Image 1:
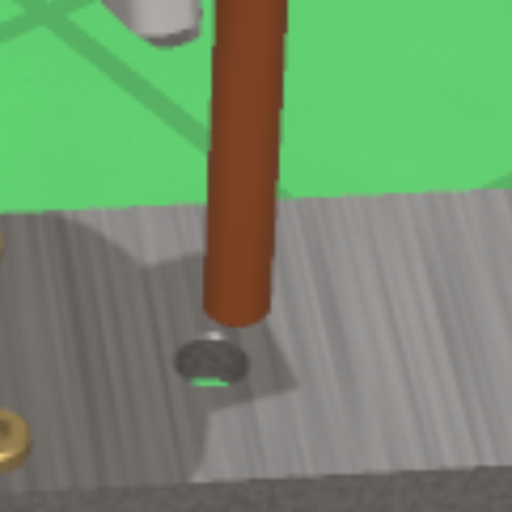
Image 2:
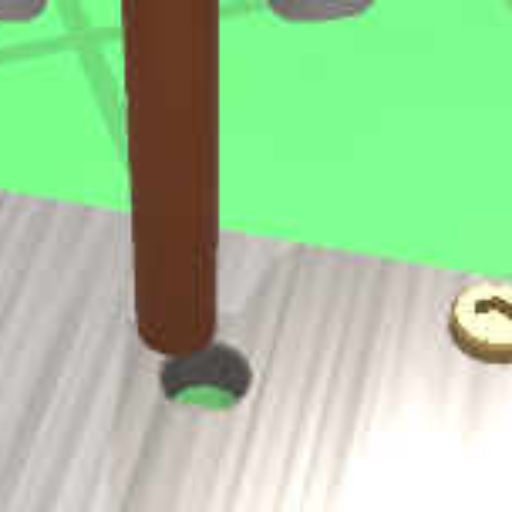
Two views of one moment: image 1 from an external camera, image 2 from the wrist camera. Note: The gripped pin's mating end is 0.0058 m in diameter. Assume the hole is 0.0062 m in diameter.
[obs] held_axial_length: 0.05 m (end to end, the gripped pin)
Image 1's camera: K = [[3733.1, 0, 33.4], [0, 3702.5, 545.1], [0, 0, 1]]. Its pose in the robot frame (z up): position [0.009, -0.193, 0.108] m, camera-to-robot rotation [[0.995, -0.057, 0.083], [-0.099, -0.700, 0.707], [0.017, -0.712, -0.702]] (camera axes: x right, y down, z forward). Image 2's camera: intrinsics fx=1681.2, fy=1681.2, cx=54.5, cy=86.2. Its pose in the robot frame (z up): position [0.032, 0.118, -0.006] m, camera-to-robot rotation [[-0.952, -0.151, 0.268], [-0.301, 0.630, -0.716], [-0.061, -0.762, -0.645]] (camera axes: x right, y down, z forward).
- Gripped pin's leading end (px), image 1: x=236, y=312
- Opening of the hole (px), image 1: x=211, y=359
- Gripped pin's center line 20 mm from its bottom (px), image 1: x=245, y=118
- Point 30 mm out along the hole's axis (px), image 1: x=230, y=78
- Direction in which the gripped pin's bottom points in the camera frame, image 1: [0.00, 0.74, 0.67]
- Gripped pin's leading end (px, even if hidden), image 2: x=176, y=330
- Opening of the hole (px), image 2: x=204, y=375
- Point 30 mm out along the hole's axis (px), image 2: x=203, y=57
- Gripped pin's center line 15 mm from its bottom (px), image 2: x=173, y=184
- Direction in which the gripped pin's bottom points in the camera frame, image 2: [0.06, 0.73, 0.68]
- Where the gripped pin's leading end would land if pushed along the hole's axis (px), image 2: x=177, y=375
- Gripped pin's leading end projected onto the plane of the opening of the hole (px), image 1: x=233, y=355

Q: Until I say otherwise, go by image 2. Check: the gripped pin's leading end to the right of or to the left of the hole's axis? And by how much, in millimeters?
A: 2.0 mm left

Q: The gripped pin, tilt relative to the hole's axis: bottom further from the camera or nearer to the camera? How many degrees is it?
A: 2.5 degrees further

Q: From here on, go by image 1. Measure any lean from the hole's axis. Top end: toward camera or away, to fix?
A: toward

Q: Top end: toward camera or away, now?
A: away
